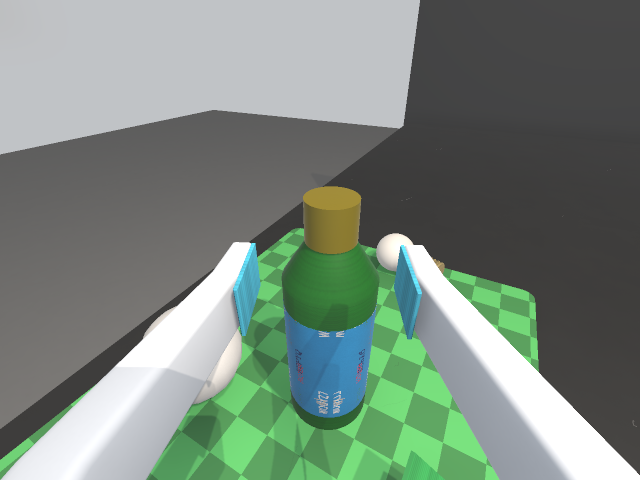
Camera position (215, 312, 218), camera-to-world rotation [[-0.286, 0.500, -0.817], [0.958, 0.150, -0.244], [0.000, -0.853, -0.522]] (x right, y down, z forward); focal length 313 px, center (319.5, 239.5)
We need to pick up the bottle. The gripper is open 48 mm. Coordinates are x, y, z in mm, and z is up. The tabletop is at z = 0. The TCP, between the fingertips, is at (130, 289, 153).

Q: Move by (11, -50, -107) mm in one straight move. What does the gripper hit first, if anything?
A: Nothing

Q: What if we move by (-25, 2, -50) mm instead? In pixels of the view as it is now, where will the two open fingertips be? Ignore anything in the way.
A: (295, 318) and (393, 320)

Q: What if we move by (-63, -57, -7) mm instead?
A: (218, 195) and (302, 196)
